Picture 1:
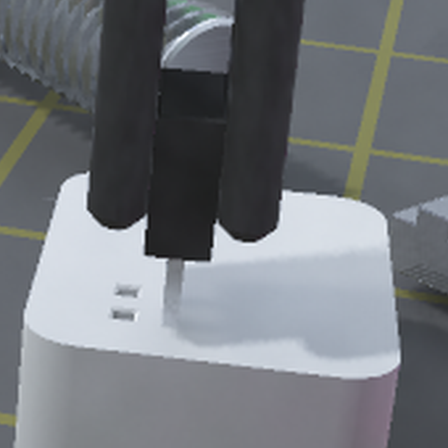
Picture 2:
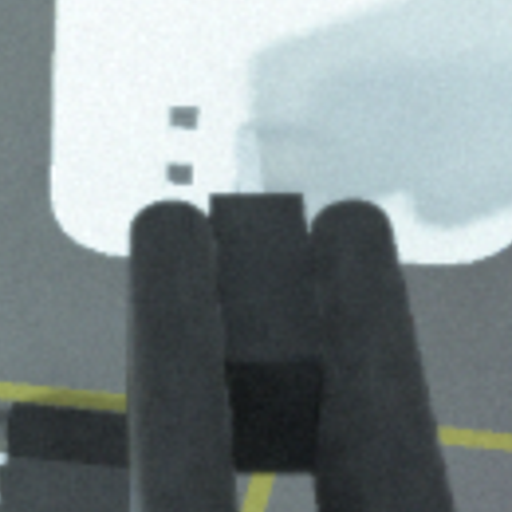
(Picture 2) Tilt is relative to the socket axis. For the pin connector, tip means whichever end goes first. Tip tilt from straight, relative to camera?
3° toward the camera.

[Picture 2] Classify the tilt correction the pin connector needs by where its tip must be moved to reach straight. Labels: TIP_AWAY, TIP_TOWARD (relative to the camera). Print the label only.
TIP_AWAY

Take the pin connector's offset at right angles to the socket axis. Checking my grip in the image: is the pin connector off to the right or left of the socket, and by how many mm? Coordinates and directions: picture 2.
Right, 4 mm

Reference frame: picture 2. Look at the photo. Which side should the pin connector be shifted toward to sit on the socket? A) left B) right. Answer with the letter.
A

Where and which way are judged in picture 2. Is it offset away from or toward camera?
Away
